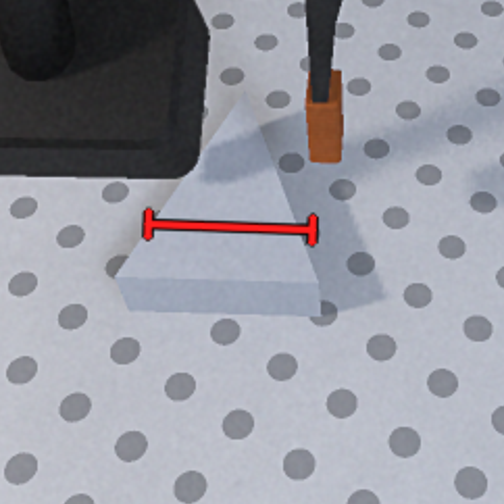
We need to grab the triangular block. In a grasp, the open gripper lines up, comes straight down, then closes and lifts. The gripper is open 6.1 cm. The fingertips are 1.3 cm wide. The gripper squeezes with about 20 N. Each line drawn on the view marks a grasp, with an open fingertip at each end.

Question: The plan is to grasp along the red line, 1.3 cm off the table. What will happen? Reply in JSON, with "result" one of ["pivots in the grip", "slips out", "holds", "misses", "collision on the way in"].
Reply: {"result": "holds"}
